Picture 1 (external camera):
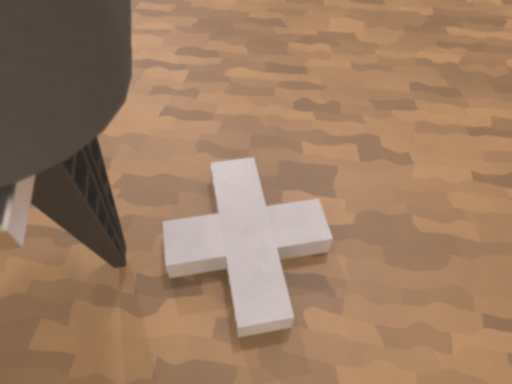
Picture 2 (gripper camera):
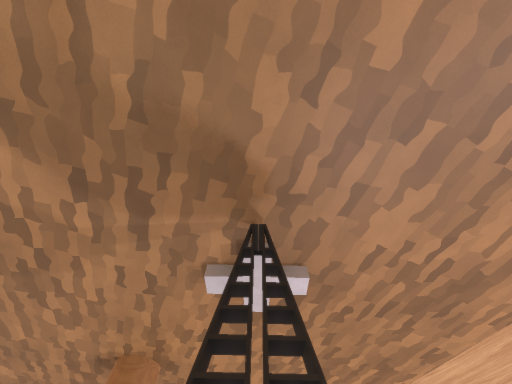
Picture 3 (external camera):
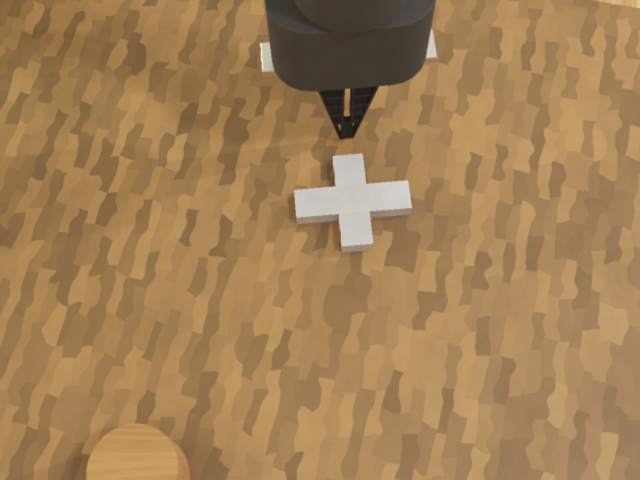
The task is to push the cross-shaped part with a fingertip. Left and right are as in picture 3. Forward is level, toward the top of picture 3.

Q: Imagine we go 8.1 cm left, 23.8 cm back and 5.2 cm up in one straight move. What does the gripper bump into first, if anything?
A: The cross-shaped part
